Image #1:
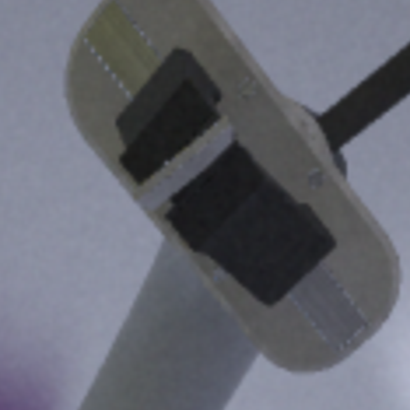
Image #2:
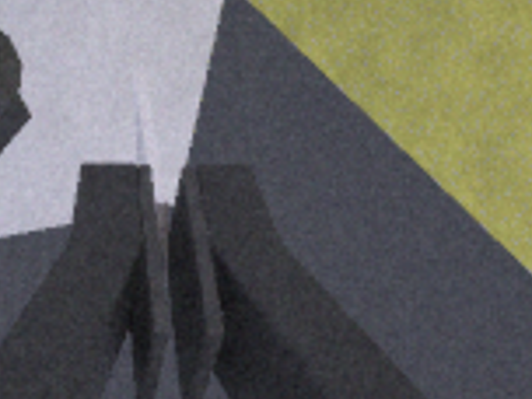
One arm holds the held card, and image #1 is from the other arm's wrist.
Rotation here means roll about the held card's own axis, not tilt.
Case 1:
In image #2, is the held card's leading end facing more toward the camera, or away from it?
Away
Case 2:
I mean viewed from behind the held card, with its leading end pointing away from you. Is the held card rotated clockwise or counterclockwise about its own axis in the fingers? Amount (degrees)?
Counterclockwise, 8.1°
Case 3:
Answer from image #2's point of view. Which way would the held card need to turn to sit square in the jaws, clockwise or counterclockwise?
Clockwise
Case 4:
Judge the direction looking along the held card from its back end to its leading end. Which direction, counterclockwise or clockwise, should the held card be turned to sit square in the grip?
Clockwise
